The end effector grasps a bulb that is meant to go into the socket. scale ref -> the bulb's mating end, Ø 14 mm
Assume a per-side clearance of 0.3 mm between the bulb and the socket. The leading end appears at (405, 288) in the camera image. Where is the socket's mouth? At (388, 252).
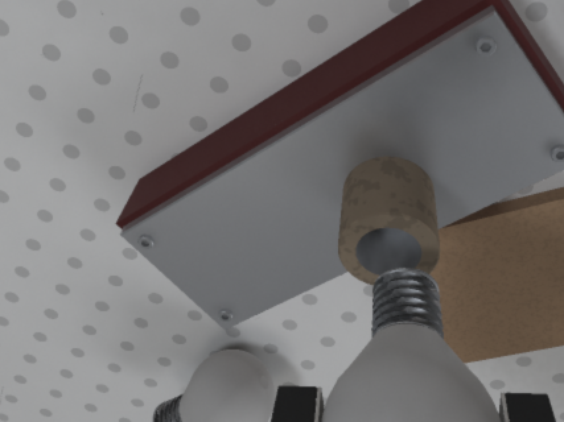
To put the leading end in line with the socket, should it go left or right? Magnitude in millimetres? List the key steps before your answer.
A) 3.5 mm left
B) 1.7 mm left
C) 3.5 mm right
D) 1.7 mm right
Leading end at (405, 288), socket at (388, 252)
Gap along the axis ≈ 10.4 mm
Pushed straight in, it lands at (404, 253)
Its miss has a component of 16.1 px right
Scale that way ≈ 4.57 px/mm
Offset = 16.1 / 4.57 = 3.5 mm
Final answer: A
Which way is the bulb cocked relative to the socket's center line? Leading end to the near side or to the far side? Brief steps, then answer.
If it were straight, the bulb would be seen about 46° from end-on
It's seen about 50° from end-on
Its rear end leans 50 - 46 = 4° to the far side, so its leading end points to the near side
Final answer: Near side
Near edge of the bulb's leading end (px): (405, 266)
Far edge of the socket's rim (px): (389, 276)
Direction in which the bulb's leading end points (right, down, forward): [0.10, -0.55, 0.83]
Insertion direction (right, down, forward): [0.11, -0.50, 0.86]
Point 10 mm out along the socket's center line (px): (388, 286)
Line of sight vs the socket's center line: 43 deg
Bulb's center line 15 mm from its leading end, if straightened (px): (407, 349)
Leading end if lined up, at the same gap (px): (388, 288)
